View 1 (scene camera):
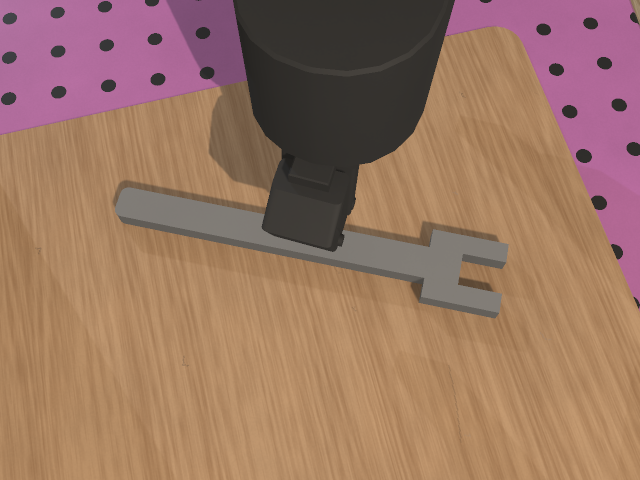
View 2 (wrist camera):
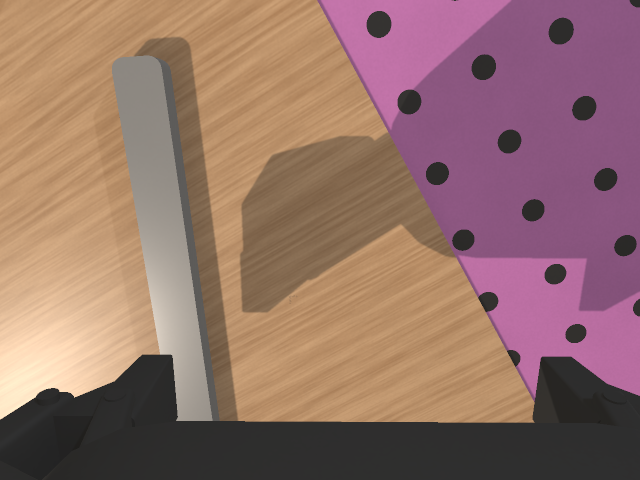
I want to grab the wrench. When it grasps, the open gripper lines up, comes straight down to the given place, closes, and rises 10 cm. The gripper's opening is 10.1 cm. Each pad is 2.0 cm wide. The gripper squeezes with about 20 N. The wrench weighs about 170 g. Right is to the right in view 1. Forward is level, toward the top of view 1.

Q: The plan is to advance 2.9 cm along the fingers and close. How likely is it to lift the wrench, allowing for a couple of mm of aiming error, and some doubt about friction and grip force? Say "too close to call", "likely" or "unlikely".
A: unlikely
